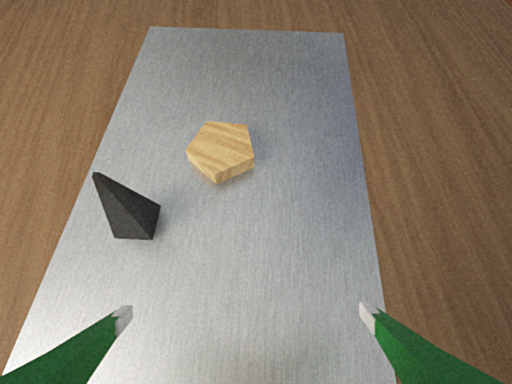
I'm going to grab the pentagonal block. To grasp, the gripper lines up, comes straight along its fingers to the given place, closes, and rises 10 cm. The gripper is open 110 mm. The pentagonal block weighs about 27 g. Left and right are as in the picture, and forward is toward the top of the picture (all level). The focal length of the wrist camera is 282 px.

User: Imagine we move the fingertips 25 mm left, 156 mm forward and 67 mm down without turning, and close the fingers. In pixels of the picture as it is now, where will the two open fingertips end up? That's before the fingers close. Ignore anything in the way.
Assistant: [168, 145] and [281, 144]

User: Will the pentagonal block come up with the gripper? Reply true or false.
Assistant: true

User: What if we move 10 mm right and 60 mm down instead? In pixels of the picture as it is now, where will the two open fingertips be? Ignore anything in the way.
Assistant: [181, 322] and [345, 320]

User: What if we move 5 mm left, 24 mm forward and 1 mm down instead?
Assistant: [134, 263] and [341, 261]

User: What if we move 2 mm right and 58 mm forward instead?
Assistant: [158, 204] and [345, 202]

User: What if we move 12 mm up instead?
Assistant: [123, 308] and [367, 305]

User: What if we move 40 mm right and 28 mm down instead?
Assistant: [221, 317] and [413, 315]

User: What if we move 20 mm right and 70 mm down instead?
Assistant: [199, 323] and [355, 321]

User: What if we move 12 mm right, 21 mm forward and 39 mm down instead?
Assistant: [181, 283] and [352, 281]
